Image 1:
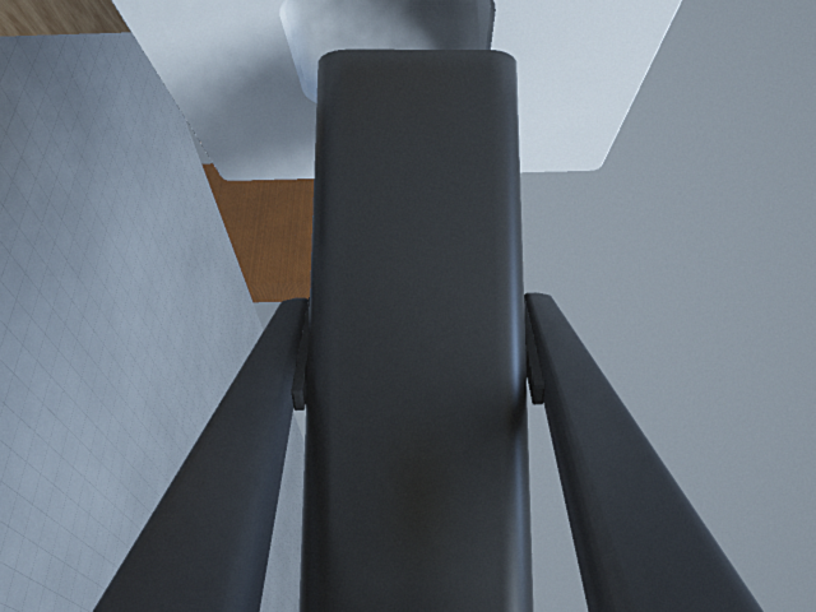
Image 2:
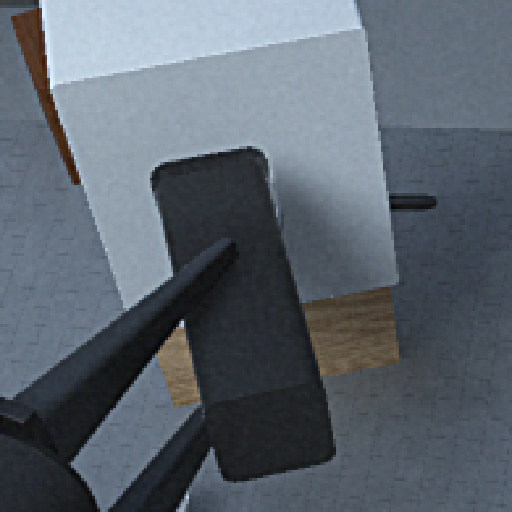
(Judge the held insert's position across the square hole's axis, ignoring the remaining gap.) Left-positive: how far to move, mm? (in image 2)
-1 mm

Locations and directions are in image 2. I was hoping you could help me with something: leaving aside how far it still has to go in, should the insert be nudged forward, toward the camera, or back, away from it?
back

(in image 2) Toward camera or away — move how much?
6 mm away from the camera.

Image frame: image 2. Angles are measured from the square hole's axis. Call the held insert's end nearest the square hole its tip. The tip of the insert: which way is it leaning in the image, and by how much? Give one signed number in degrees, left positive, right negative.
2°

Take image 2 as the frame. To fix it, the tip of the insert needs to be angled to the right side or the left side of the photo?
It needs to be angled to the right side.

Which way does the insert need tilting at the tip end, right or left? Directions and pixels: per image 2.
Right
